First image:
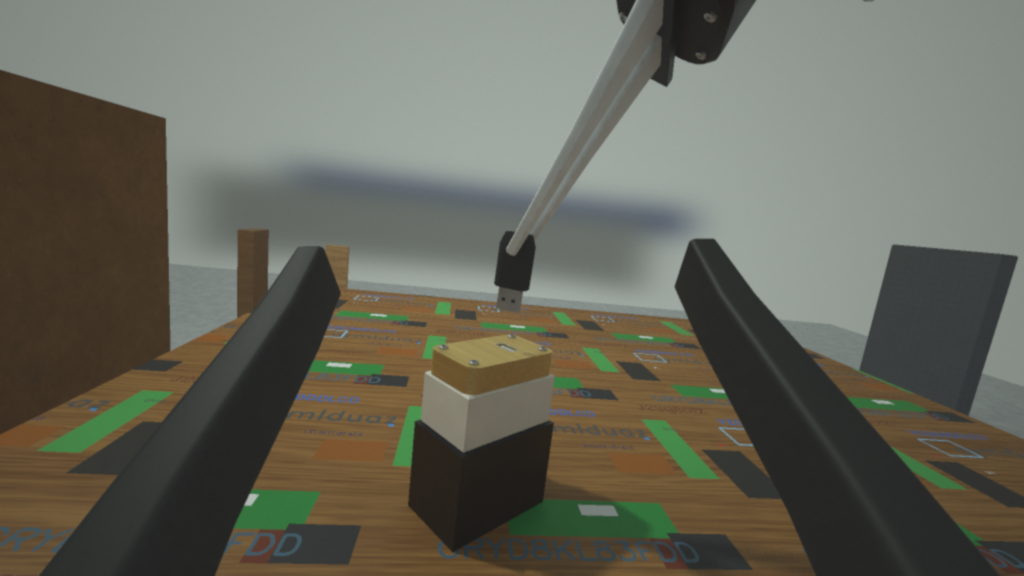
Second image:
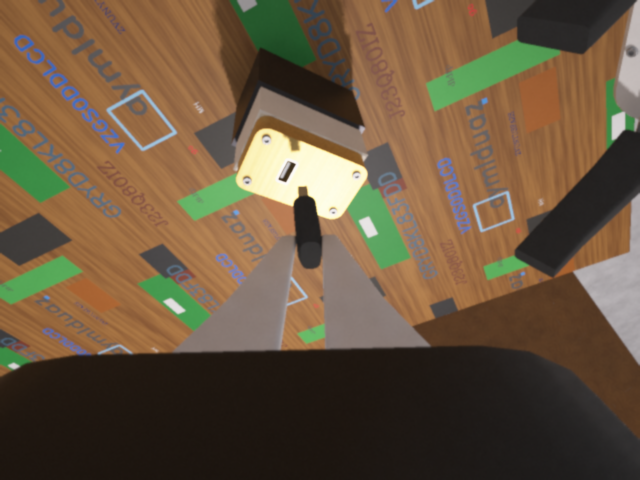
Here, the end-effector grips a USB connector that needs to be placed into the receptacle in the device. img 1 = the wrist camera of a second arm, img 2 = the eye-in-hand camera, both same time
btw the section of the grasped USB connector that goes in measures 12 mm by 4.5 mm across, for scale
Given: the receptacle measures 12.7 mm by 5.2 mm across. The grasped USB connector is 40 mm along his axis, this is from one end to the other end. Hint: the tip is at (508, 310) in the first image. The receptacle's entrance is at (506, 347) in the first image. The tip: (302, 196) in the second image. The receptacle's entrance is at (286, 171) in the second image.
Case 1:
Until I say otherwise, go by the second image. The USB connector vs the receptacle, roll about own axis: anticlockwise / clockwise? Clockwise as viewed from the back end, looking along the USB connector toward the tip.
anticlockwise

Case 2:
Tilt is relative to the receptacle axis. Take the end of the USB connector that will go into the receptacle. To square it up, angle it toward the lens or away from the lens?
Toward the lens

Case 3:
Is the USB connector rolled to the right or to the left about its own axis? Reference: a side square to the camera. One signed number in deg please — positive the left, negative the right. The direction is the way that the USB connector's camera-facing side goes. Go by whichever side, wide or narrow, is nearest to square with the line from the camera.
-3.6

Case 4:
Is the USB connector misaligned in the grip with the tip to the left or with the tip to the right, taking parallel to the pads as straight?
left
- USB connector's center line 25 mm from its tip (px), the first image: (515, 262)
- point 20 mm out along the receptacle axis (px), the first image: (510, 311)
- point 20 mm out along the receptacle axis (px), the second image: (288, 196)
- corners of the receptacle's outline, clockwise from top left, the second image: (287, 159), (297, 163), (286, 183), (276, 179)
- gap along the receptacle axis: 22.0 mm
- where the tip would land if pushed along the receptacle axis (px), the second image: (300, 170)
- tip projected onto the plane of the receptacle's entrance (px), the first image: (503, 350)
